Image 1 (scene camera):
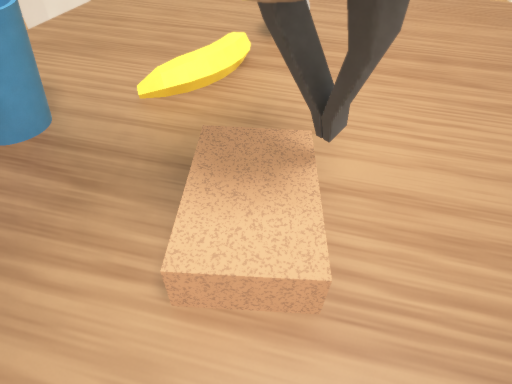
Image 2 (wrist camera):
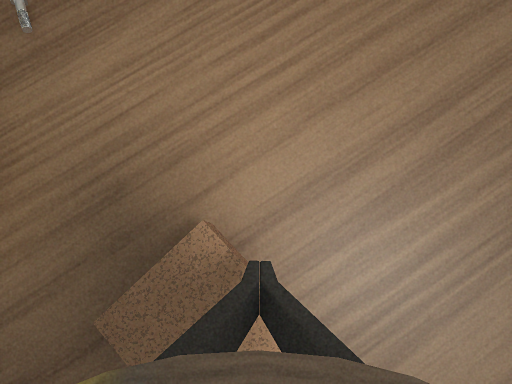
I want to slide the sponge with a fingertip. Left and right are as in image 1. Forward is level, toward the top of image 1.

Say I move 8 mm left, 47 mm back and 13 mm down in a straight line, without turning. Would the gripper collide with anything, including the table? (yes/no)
no
